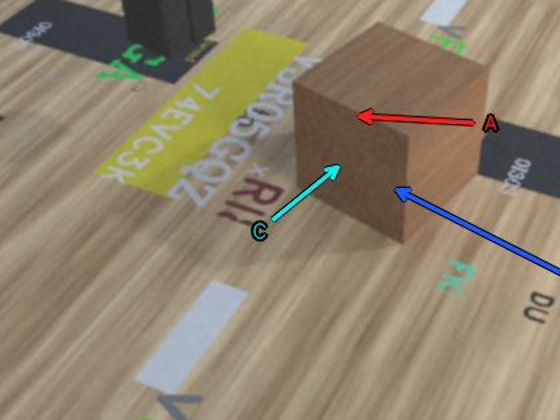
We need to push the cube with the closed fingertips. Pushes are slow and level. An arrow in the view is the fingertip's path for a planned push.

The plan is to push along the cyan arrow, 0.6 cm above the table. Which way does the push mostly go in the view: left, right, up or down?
right

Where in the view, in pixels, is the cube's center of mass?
[390, 130]

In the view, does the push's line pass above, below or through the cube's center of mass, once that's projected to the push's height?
Above it

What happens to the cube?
It slides, and turns clockwise by about 10° (seen from above).
